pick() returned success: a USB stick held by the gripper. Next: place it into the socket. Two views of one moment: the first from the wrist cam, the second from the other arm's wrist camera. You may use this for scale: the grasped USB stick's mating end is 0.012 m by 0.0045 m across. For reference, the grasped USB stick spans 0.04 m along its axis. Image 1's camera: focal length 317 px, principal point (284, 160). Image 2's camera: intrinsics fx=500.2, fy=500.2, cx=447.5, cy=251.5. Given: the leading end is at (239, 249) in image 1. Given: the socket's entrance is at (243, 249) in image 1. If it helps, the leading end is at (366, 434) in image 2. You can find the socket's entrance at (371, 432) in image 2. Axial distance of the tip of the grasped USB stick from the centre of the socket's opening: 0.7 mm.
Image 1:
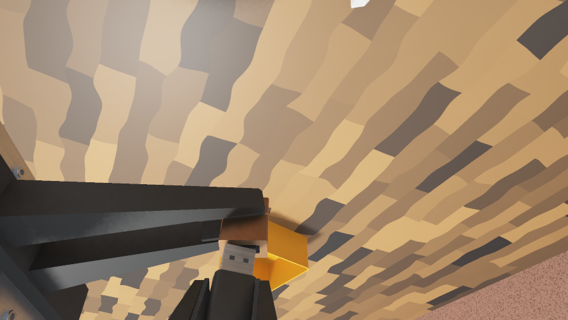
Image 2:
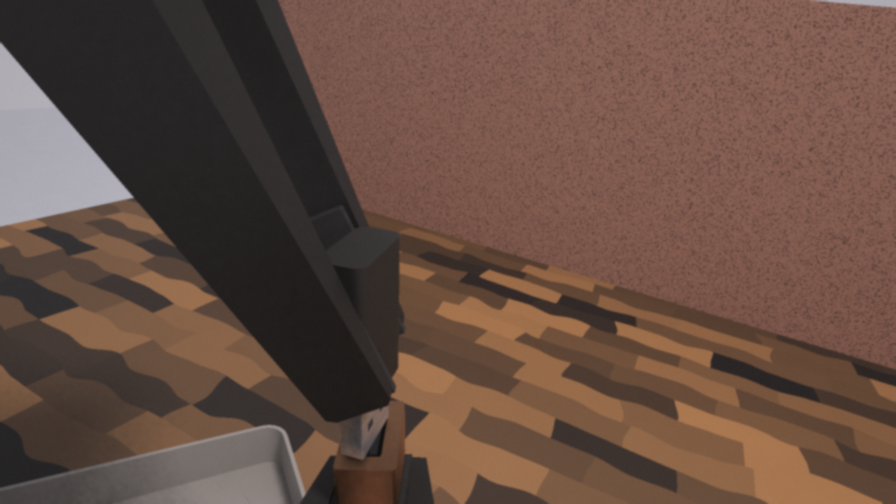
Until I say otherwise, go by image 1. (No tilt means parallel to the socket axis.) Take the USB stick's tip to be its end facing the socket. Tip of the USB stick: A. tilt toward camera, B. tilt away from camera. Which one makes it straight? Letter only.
B
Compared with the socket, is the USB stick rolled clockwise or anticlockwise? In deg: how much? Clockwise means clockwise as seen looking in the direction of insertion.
Clockwise, 17 deg
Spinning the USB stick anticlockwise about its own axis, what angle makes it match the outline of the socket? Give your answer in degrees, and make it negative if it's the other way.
17
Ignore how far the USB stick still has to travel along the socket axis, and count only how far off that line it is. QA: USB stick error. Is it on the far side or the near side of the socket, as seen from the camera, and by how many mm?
Near side, 0.7 mm
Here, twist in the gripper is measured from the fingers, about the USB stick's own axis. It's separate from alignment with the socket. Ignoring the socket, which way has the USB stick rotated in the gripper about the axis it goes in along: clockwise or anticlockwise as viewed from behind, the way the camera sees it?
clockwise
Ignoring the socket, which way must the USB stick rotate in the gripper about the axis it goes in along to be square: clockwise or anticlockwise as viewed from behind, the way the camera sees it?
anticlockwise
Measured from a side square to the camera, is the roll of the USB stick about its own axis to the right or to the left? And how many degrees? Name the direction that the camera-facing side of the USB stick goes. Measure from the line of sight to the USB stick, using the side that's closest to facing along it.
Right, 8 deg
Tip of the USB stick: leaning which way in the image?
Right
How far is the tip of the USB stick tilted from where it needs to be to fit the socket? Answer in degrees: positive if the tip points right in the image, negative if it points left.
+2°
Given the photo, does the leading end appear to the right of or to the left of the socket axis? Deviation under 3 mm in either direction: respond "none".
none
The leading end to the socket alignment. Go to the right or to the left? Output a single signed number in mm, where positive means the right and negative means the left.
1.5
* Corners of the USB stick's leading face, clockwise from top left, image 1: (225, 242), (256, 249), (253, 255), (223, 249)
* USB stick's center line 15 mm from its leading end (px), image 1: (233, 285)
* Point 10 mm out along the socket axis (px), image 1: (241, 272)
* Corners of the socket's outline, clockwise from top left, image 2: (363, 409), (388, 410), (381, 457), (352, 456)
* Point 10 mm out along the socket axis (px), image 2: (369, 390)
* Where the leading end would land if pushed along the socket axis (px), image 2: (366, 437)
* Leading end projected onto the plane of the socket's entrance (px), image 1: (239, 247)
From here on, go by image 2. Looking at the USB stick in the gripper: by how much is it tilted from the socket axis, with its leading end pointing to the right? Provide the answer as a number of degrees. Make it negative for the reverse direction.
-1
